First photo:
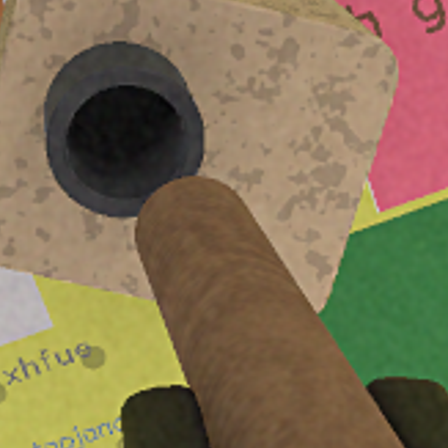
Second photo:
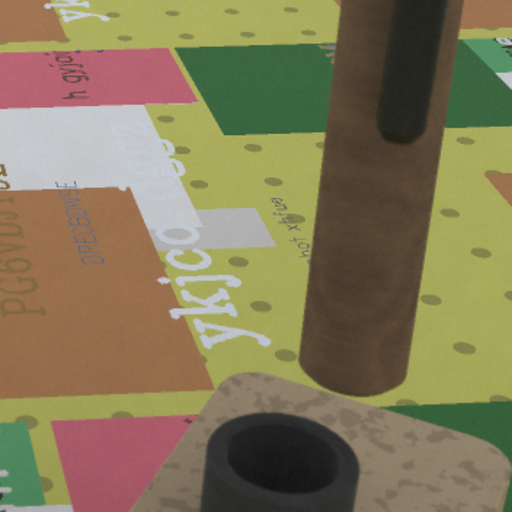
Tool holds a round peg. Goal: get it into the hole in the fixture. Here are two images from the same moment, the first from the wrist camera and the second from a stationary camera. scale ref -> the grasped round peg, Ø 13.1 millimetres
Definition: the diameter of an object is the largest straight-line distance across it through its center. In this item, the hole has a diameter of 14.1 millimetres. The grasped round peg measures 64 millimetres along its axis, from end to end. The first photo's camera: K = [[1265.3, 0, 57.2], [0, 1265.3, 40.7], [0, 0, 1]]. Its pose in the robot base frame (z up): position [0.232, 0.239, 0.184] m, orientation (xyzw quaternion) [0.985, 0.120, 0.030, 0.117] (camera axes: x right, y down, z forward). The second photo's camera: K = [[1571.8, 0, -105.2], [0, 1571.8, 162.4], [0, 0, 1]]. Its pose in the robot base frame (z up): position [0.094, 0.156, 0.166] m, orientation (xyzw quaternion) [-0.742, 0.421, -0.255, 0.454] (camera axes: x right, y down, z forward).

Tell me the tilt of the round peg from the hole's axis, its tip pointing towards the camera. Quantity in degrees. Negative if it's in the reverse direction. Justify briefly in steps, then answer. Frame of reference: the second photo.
If it were straight, the round peg would be seen about 57° from end-on
It's seen about 60° from end-on
Its rear end leans 60 - 57 = 3° further from the camera, so its tip points nearer to the camera
So: 3

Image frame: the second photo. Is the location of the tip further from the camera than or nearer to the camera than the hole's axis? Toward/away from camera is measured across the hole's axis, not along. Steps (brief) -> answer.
The second photo: tip at (350, 374), hole at (282, 455)
The first photo: tip at (191, 228), hole at (126, 144)
Let g be the gap along the axis, d the offset away from the second photo's camera, and s the offset to the right in the second photo
s ≈ 6.7 mm
In the second photo it looks 11.4 mm out along the axis: 0.8 g + 0.6 d - 0.01 s = 11.4
In the first photo it looks 4.6 mm across the axis (right is positive): 0.96 d - 0.28 s = 4.6
Solving: g = 9.3 mm, d = 6.7 mm
So: Further
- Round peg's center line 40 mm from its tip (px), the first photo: (282, 408)
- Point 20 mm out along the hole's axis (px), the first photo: (142, 206)
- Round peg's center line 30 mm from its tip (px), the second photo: (380, 155)
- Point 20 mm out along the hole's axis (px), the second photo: (301, 321)
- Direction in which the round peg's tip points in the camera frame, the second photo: [0.00, 0.91, 0.41]
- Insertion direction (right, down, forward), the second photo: [0.00, 0.89, 0.46]
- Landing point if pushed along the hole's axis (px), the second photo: (341, 434)
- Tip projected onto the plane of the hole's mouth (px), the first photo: (180, 198)
